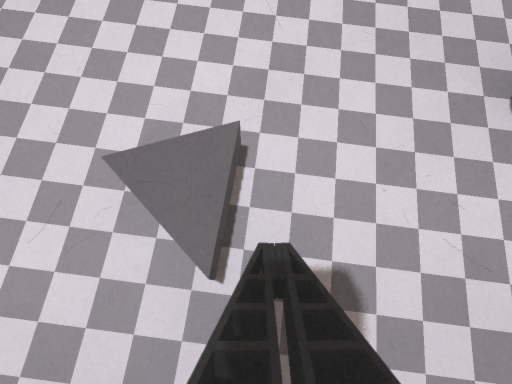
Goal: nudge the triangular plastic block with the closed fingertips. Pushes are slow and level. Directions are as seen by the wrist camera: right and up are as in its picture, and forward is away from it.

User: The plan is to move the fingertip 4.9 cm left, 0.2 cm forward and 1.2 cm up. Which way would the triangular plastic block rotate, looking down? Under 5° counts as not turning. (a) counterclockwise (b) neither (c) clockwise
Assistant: c
